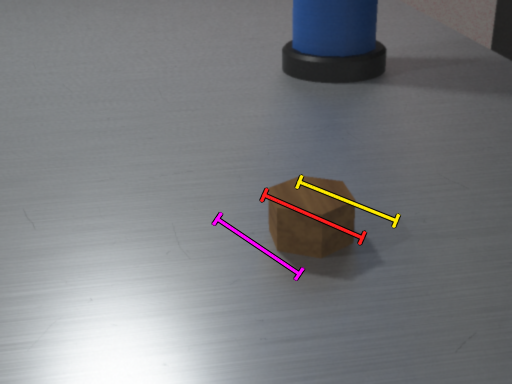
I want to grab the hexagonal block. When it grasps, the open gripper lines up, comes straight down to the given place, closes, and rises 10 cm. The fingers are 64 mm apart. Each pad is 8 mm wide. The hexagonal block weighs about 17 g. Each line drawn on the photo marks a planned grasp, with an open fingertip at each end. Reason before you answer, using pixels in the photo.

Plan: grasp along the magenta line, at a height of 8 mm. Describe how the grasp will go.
Open fingertips: (217, 218) and (299, 273)
Way in: clear.
Between the pads: nothing. They close 9 mm to the side of it.
Answer: The fingers miss it, and close on air.
